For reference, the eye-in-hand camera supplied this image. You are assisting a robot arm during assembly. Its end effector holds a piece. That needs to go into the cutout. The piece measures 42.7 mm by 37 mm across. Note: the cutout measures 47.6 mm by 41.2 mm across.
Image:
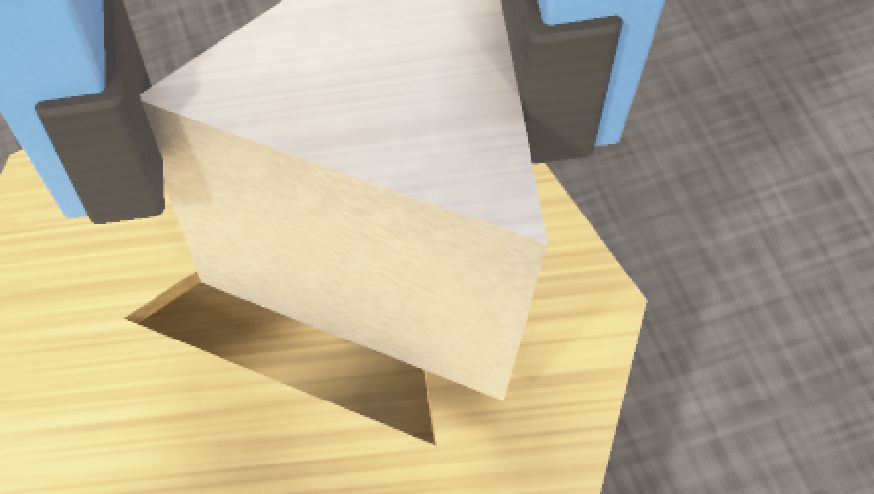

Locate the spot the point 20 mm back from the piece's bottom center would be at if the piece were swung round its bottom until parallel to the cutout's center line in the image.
(380, 178)
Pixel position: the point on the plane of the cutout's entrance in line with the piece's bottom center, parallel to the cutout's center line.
(385, 287)
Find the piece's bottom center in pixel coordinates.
(384, 259)
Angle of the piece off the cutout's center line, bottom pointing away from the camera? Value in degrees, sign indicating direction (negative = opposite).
+3
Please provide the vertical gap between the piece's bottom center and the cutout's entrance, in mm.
7.9
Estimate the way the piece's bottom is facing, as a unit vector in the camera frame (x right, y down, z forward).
[0.12, 0.34, 0.93]
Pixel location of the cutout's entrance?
(315, 295)
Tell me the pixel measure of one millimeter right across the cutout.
7.2
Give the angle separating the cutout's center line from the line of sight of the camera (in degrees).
27
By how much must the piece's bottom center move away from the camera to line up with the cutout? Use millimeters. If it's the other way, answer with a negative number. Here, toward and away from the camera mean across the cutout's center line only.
-0.1
